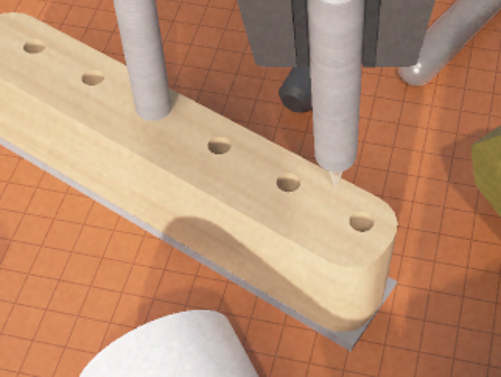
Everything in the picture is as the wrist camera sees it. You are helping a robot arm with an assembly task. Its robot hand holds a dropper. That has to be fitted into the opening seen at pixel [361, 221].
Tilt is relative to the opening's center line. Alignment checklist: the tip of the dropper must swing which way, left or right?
left
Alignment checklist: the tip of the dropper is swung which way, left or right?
right
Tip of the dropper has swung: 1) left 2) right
2
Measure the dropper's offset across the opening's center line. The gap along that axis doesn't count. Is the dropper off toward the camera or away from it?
away
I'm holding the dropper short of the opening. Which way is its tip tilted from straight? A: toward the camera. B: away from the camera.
B
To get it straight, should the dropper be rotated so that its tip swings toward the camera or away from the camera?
Toward the camera
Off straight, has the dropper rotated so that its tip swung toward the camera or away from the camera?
Away from the camera
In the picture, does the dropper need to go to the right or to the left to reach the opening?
It needs to go to the right.
